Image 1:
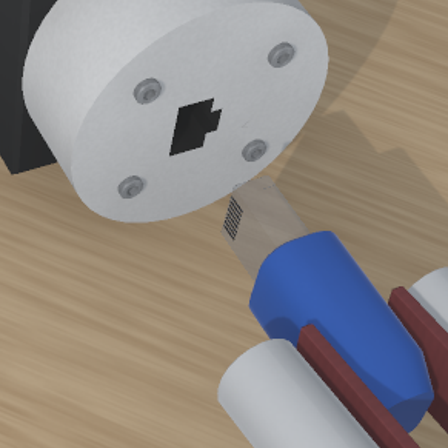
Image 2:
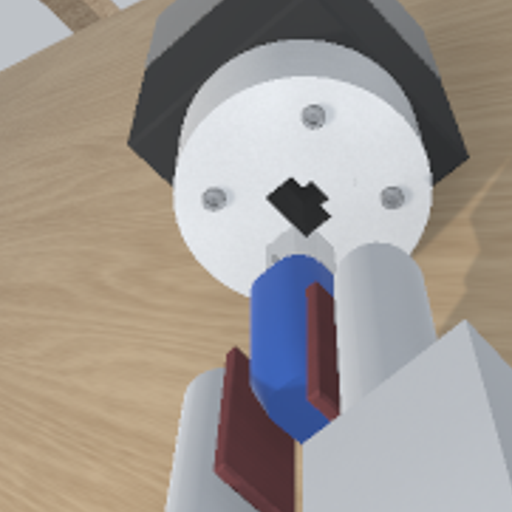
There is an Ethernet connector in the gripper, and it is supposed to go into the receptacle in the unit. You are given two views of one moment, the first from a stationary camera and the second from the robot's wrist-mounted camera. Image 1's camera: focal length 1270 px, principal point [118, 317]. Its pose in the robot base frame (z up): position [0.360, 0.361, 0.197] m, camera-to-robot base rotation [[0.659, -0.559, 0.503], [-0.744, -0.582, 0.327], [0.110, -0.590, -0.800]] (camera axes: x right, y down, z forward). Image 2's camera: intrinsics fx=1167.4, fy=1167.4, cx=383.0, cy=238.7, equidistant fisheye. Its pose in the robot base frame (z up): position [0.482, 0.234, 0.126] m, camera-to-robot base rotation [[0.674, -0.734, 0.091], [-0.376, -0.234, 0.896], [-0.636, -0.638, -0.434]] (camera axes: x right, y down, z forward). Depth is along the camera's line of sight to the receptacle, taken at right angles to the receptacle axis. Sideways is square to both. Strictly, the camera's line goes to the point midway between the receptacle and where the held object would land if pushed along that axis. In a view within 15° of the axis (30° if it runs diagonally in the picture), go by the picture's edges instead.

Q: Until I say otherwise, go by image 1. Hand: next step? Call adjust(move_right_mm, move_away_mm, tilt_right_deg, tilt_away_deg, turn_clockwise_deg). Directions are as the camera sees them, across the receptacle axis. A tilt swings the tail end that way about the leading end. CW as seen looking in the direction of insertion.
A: adjust(0.0, 0.1, 0, 0, 0)
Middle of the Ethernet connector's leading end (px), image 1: [243, 203]
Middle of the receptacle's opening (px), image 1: [191, 127]
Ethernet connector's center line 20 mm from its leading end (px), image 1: [306, 293]
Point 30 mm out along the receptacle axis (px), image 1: [279, 254]
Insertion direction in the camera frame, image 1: [-0.44, -0.75, 0.49]
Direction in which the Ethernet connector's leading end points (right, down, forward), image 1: [-0.45, -0.75, 0.49]
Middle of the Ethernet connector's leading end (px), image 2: [301, 255]
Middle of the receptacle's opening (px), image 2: [298, 207]
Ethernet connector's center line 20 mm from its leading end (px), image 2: [306, 317]
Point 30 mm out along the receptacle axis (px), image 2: [304, 290]
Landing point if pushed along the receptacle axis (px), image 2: [298, 207]
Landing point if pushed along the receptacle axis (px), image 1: [190, 127]
